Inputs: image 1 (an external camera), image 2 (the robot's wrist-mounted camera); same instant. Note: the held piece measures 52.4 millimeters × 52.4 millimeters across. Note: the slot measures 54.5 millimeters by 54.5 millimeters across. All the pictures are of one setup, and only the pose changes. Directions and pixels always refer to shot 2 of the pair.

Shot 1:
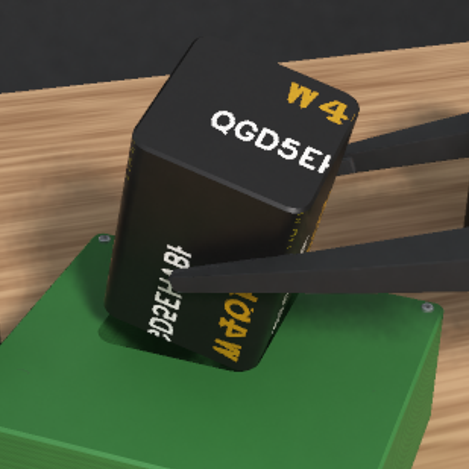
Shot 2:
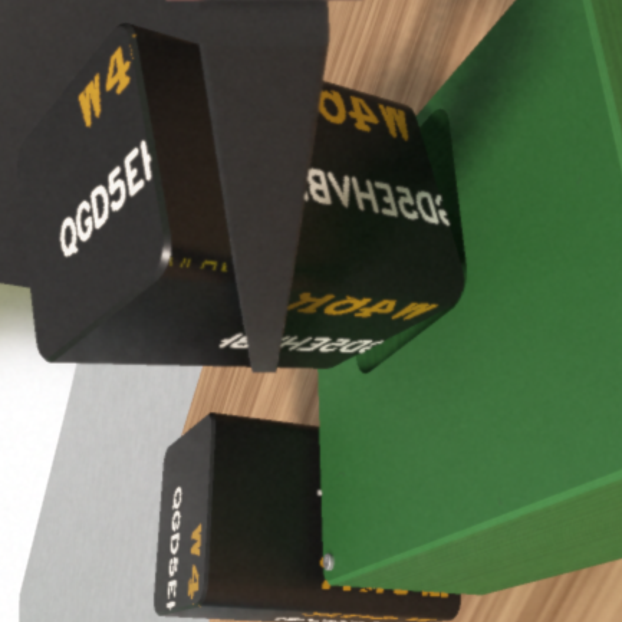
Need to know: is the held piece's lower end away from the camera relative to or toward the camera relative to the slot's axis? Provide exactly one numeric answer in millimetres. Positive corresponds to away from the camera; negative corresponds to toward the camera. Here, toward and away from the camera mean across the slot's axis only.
-3.4
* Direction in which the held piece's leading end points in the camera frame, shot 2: [0.78, 0.08, 0.62]

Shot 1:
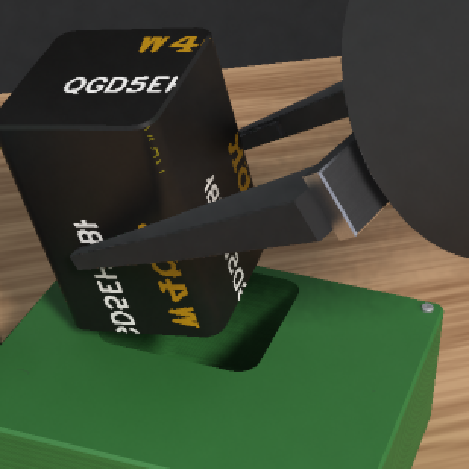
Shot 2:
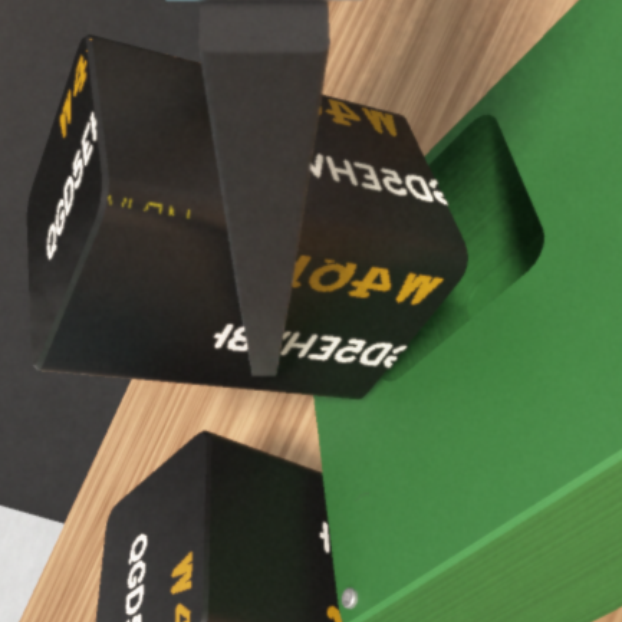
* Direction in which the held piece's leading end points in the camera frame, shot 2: [0.89, 0.14, 0.43]
